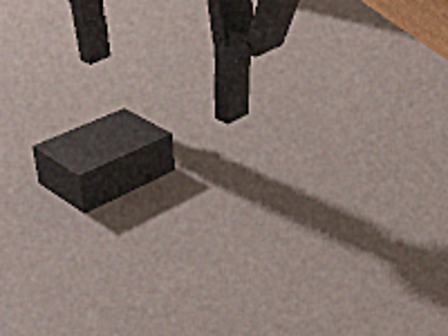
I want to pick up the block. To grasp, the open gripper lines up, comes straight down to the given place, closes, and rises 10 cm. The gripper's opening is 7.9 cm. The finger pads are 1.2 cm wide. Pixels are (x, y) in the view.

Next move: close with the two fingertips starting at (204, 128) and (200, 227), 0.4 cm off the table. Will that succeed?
No.
